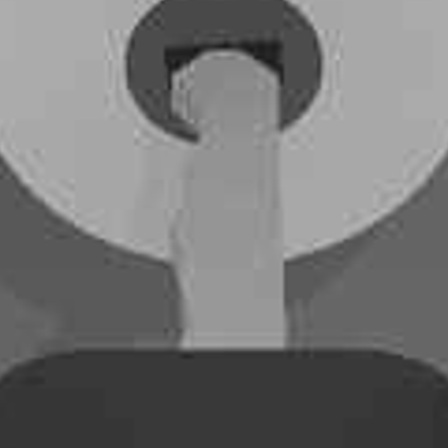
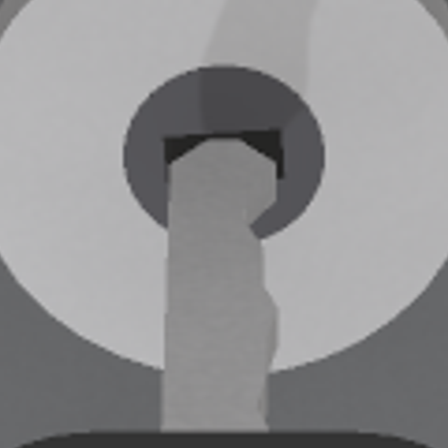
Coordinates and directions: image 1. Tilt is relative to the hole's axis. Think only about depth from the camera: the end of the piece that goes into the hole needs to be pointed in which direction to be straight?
Toward the camera
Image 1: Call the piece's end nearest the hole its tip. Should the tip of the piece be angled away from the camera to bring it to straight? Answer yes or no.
no
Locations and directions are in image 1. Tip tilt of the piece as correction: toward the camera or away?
As correction, the tip should be tilted 3° toward the camera.
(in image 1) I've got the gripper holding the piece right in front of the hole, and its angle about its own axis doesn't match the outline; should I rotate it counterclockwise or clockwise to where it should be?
Rotate it 4° counterclockwise.
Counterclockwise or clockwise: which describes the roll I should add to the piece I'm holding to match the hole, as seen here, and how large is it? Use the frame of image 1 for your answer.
Counterclockwise, 4°.
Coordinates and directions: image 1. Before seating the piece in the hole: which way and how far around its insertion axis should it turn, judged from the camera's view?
counterclockwise 4°
